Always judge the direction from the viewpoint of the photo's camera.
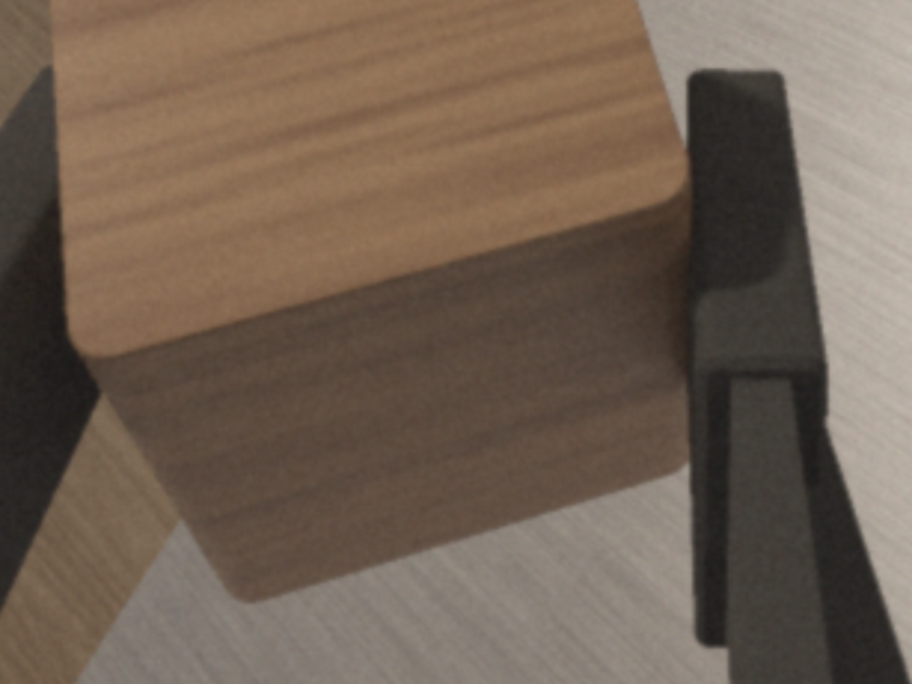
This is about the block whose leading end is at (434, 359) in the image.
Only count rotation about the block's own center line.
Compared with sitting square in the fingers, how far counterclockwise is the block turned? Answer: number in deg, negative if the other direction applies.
+16
